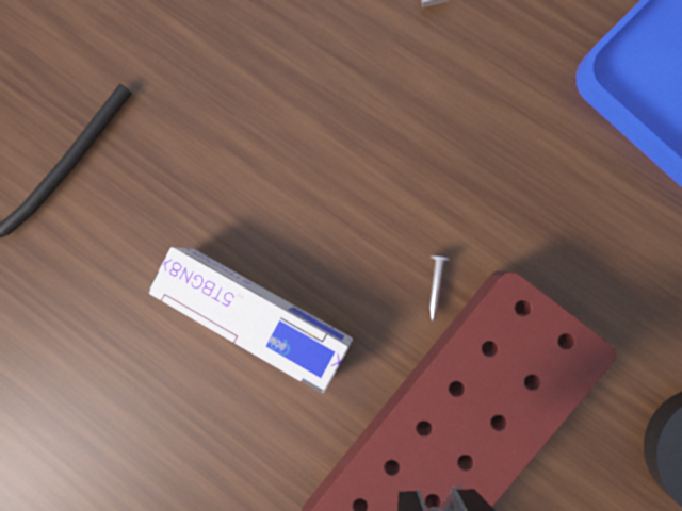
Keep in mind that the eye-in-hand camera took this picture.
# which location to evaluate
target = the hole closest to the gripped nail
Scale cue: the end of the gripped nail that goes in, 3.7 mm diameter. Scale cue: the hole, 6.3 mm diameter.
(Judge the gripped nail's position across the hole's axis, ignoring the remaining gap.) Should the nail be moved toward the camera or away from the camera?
away from the camera

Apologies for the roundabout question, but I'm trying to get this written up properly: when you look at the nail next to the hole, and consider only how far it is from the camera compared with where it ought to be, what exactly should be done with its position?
Move it farther from the camera

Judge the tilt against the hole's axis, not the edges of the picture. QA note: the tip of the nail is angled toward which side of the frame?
Right

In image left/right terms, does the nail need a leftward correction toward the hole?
No

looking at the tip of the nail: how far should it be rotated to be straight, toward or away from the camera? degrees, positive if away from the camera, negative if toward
-8°

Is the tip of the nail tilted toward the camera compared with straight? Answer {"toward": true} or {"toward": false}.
{"toward": false}

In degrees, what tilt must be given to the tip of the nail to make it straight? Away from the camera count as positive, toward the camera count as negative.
-8°
